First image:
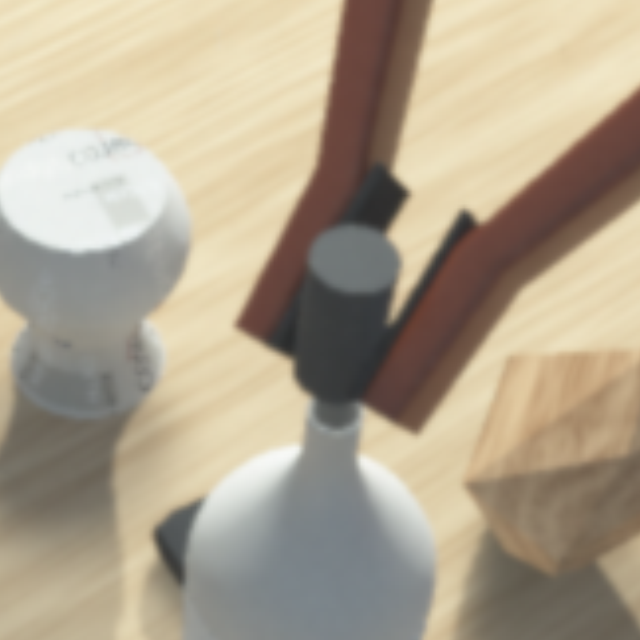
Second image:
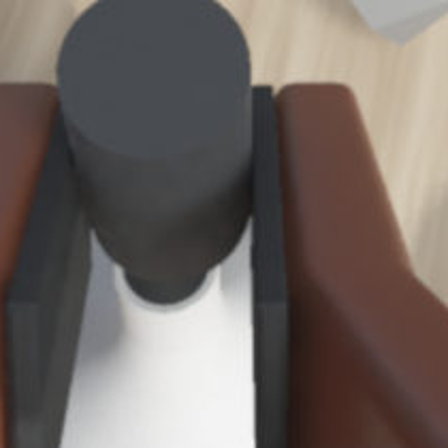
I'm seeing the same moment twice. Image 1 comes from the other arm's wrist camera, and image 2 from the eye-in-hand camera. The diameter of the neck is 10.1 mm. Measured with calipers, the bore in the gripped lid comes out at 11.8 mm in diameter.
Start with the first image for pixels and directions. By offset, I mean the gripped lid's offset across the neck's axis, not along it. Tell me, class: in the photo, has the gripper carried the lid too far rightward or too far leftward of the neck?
It has carried it too far leftward.

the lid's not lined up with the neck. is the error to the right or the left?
to the left

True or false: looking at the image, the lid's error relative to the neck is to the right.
False

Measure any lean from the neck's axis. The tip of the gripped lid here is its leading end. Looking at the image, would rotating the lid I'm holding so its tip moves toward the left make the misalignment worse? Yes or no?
Yes

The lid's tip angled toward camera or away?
toward

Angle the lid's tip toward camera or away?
away

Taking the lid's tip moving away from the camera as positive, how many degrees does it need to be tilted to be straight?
2°

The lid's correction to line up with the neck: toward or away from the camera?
Away
